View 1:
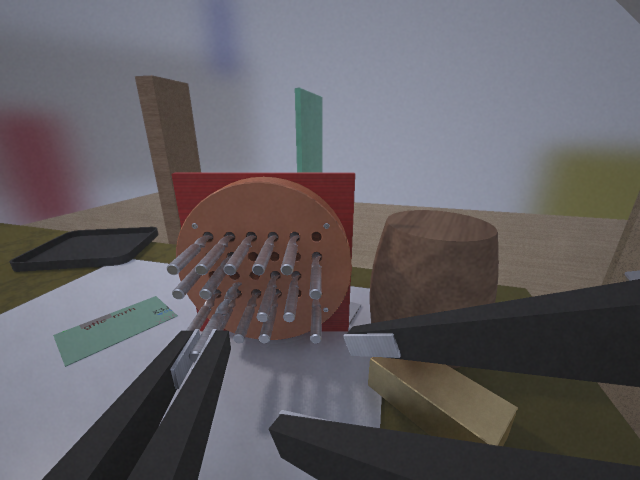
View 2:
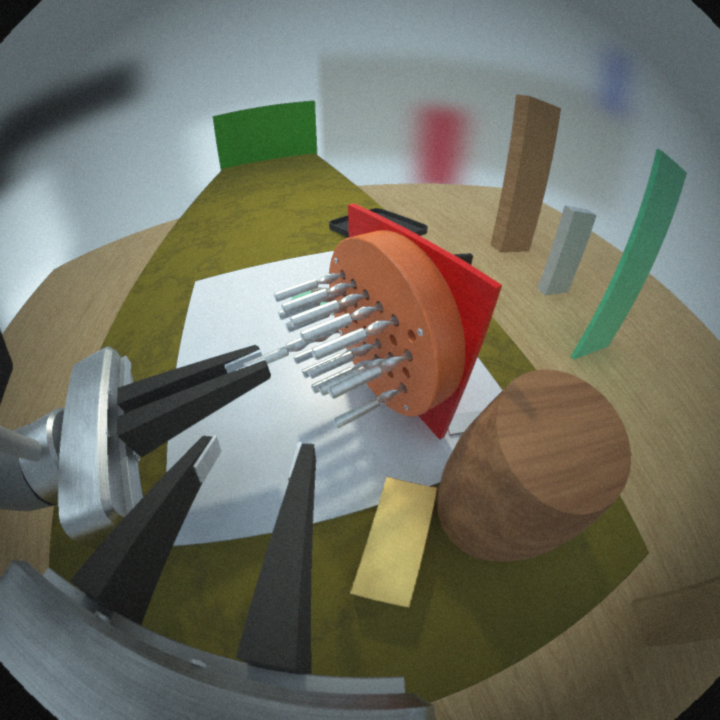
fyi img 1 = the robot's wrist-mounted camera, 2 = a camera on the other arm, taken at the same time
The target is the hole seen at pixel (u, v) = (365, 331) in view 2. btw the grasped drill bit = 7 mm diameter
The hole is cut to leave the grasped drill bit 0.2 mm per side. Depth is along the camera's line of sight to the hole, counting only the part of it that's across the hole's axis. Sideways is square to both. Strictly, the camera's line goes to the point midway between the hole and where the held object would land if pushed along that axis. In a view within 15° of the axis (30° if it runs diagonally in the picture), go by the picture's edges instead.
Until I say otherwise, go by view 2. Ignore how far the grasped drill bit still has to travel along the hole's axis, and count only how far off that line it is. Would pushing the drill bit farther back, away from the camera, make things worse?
Yes

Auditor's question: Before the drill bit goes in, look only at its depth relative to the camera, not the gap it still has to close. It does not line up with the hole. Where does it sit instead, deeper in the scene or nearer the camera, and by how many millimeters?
Deeper in the scene, 3 mm

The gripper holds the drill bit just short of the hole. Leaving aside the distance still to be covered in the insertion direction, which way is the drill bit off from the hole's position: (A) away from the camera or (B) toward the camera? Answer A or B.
A

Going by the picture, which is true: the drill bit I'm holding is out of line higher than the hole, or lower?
higher

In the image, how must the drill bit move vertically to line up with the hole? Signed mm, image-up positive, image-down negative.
-8 mm
